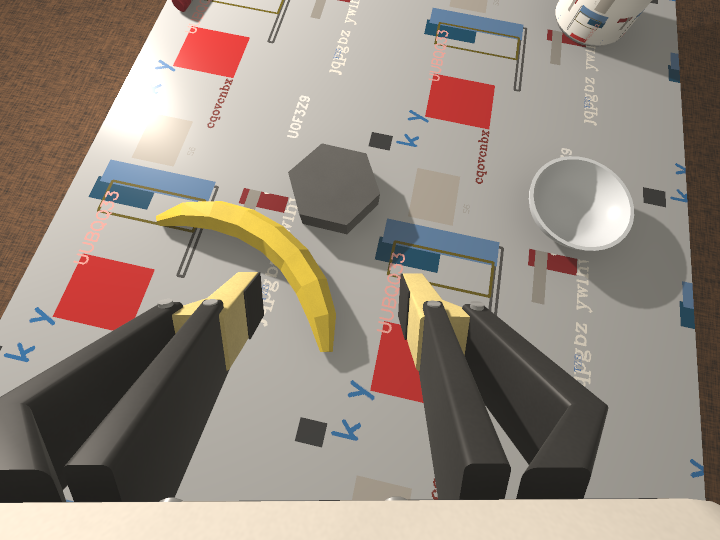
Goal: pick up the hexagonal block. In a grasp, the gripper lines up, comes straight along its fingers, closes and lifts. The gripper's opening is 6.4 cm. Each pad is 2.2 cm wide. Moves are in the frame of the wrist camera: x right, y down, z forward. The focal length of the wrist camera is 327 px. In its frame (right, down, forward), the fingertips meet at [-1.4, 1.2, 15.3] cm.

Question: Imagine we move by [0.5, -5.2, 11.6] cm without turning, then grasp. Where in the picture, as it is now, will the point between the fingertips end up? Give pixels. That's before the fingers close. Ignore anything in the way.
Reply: [349, 220]

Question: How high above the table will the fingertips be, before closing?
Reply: 0.7 cm

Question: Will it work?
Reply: No.
